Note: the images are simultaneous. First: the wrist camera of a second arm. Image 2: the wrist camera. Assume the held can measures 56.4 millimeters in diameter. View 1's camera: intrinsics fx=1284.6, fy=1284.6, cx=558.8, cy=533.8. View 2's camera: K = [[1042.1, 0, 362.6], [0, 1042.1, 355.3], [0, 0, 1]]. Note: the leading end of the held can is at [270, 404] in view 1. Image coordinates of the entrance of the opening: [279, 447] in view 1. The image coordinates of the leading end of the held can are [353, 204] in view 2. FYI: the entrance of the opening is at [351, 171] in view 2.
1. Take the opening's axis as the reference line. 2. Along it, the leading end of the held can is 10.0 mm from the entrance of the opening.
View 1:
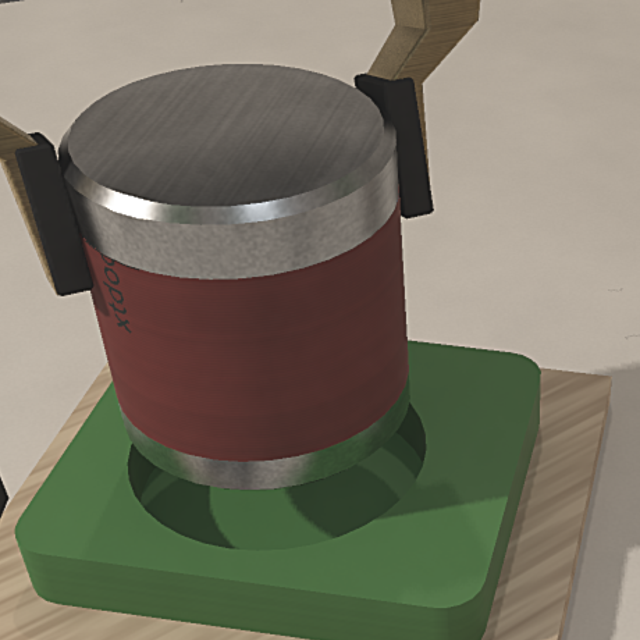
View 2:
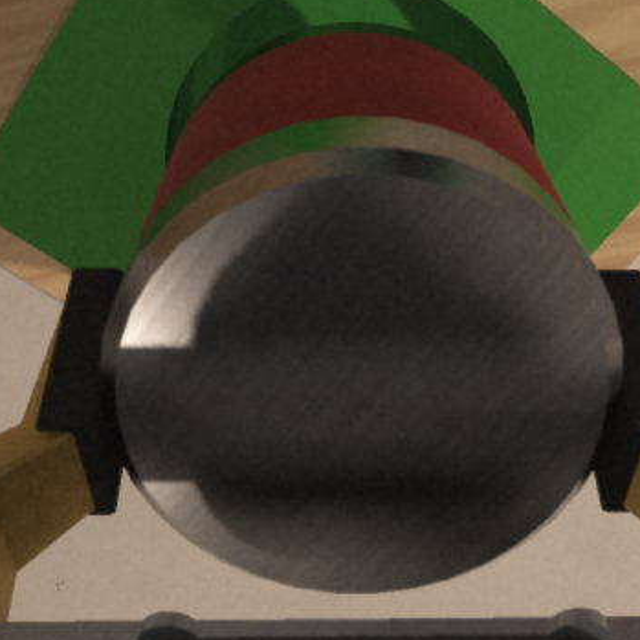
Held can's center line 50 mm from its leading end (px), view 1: [235, 176]
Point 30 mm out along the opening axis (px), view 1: [260, 326]
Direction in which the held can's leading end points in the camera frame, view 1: [-0.04, 0.72, 0.69]
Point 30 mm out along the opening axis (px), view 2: [355, 245]
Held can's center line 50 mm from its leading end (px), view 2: [361, 366]
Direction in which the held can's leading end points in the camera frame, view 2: [-0.03, -0.49, 0.87]
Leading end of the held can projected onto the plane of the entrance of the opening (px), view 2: [351, 182]
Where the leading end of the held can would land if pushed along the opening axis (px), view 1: [275, 442]

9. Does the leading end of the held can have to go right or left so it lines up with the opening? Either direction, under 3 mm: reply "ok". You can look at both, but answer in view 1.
ok

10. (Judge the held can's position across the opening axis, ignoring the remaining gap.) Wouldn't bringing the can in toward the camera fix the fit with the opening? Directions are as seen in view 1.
Yes

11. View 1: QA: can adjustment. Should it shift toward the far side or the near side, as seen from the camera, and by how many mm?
Near side, 1.8 mm

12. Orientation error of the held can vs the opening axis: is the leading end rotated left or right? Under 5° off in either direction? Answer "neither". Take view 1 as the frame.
neither
